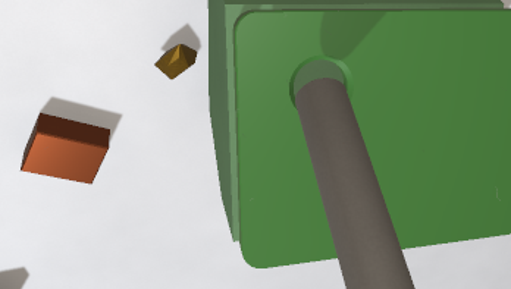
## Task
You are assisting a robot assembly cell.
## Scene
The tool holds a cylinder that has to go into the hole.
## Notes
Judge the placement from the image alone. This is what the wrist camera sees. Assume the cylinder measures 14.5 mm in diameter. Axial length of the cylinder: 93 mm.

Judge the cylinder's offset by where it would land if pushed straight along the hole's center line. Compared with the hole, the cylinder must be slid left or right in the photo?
Right
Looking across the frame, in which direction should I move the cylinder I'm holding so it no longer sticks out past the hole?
To the right.
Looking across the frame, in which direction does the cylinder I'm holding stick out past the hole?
To the left.
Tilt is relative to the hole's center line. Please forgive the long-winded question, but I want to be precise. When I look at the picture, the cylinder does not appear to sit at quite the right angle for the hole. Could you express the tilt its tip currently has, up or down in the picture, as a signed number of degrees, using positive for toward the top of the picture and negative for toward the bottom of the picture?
+34°
